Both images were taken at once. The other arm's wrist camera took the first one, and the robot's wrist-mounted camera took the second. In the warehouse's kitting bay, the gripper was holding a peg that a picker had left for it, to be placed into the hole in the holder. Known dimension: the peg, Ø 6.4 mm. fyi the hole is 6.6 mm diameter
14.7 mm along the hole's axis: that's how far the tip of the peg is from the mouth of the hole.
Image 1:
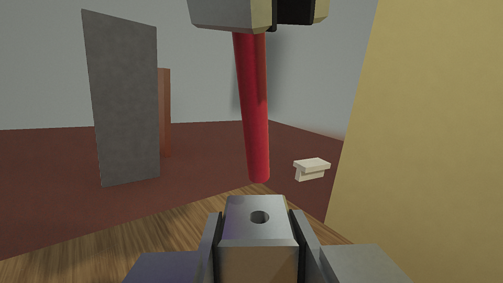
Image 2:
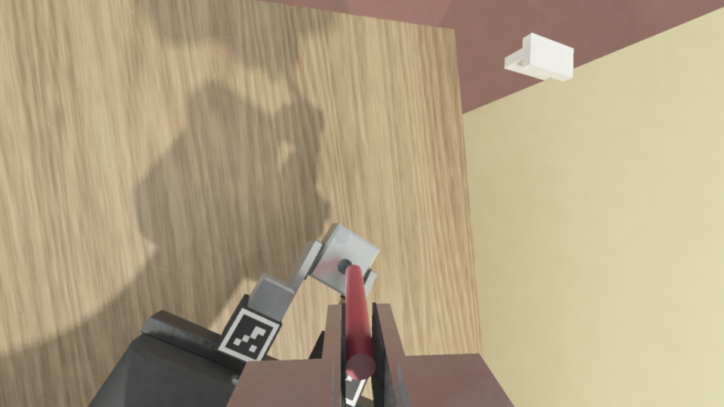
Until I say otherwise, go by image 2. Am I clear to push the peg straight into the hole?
No. Tilt the peg's tail end 12.5 degrees right and 14.0 degrees up in the image, pivoting on its tip. Then guide it straight in.
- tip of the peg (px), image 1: [259, 175]
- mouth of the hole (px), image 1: [259, 216]
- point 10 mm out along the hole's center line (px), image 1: [258, 189]
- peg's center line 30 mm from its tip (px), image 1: [251, 75]
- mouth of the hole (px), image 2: [345, 266]
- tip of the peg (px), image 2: [353, 272]
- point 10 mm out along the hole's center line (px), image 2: [350, 270]
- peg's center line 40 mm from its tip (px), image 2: [358, 340]
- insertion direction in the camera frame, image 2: [-0.28, 0.06, 0.96]
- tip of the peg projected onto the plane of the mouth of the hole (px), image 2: [345, 266]
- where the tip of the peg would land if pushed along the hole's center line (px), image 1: [259, 217]
